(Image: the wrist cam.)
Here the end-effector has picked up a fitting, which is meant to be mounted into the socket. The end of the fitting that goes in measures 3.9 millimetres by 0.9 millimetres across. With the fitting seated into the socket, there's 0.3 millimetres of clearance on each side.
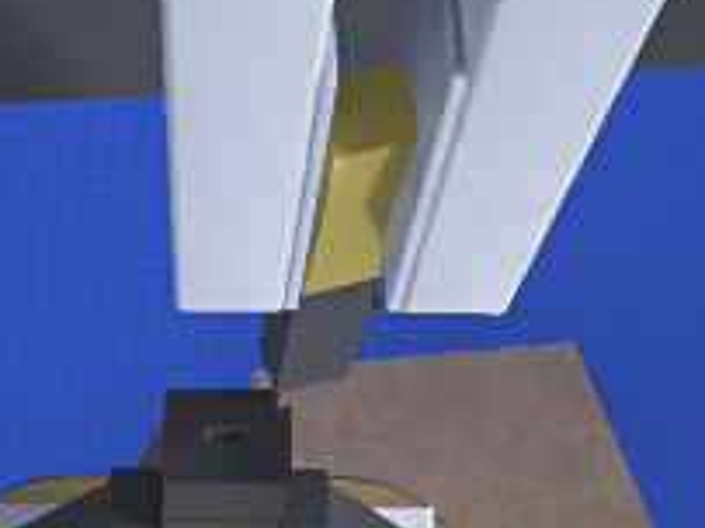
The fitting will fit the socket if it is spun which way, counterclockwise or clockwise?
clockwise
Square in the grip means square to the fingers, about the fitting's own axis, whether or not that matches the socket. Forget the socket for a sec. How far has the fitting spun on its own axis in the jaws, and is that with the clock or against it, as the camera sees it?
16.1 degrees against the clock
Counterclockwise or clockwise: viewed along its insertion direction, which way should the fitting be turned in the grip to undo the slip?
It should be turned clockwise in the grip.
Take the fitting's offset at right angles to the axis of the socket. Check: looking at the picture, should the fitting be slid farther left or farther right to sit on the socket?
Farther left
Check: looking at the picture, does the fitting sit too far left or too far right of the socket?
Too far right
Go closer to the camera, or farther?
Closer.
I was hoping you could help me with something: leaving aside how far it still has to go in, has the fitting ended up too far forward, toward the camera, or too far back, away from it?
back
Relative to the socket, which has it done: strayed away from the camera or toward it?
away
